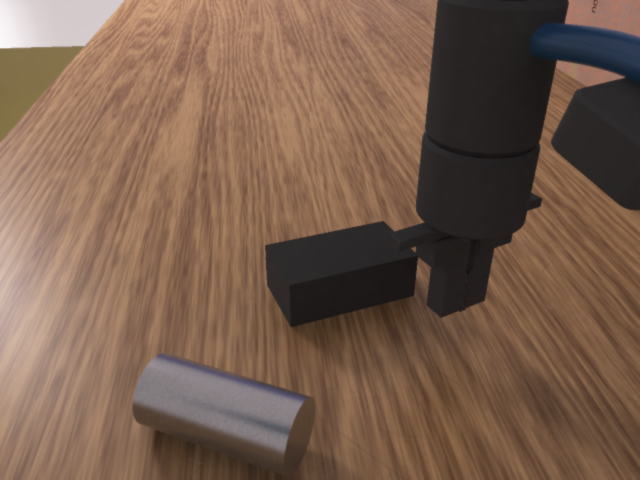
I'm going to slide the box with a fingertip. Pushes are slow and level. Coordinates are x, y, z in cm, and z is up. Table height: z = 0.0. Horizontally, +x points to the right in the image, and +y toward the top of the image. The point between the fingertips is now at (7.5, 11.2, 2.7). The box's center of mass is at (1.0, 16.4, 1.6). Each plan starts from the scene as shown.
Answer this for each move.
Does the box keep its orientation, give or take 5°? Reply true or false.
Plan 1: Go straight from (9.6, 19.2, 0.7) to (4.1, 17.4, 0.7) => true
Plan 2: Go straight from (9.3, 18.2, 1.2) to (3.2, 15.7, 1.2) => false
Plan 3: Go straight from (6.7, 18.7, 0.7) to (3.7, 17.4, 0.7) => true
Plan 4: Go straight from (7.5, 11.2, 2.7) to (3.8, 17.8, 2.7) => false
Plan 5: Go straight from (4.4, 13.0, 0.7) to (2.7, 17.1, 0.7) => false
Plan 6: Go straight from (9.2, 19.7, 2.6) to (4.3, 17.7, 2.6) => true
